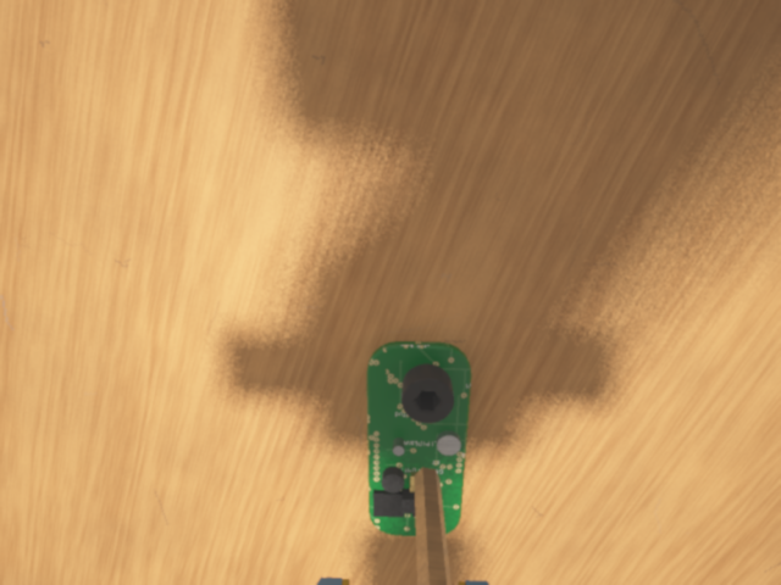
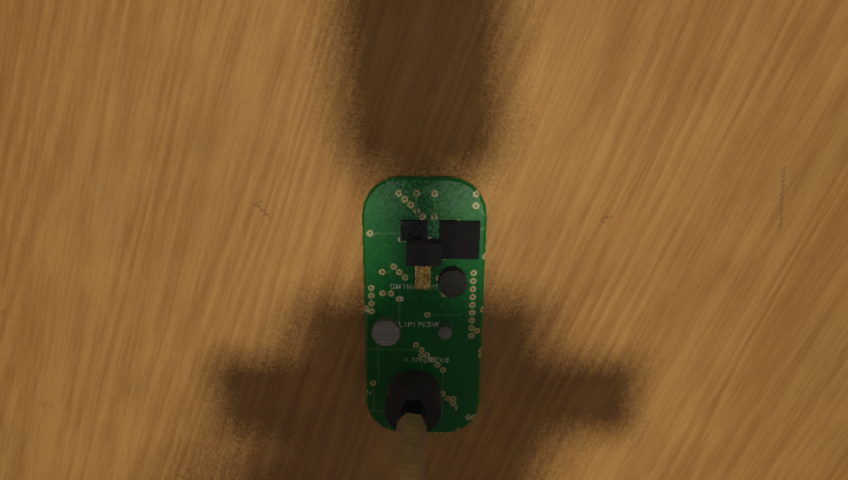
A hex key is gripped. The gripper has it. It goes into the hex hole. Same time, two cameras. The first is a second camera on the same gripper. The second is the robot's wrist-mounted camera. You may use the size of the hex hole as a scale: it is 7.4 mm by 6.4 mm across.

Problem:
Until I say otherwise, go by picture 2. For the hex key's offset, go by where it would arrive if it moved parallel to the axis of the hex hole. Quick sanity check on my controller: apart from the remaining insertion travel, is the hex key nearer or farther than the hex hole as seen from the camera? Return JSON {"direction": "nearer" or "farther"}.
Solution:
{"direction": "nearer"}

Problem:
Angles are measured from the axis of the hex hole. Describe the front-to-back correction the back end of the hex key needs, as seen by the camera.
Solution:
Leaning toward the camera

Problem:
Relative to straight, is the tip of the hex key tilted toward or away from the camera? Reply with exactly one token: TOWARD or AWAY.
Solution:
TOWARD

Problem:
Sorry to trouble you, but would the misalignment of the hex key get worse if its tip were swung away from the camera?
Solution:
No

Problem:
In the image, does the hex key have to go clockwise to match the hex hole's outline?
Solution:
No.
